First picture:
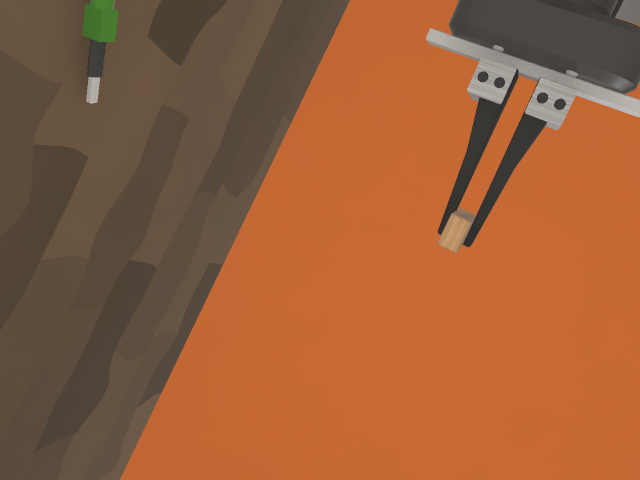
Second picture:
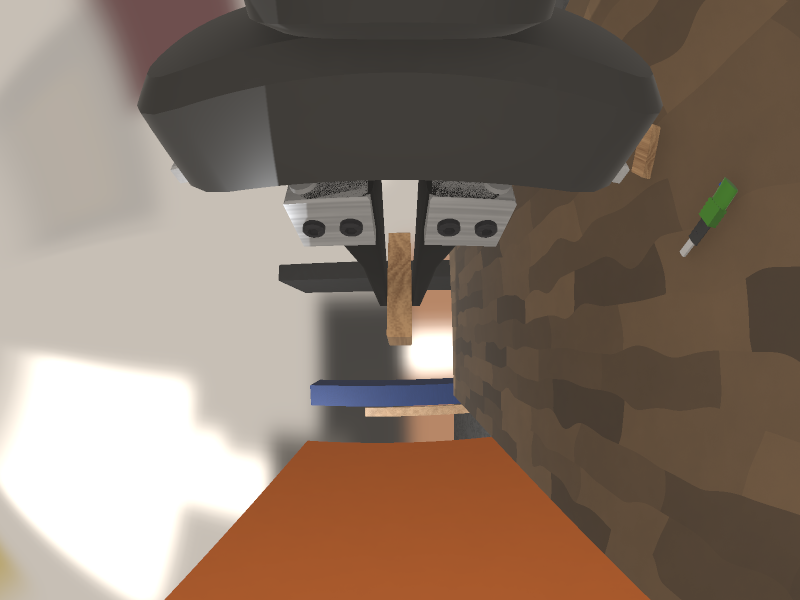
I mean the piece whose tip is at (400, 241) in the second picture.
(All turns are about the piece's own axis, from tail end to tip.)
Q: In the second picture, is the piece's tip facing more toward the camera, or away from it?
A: away
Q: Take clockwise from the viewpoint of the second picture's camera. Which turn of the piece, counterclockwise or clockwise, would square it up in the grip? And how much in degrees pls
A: clockwise, 2 deg
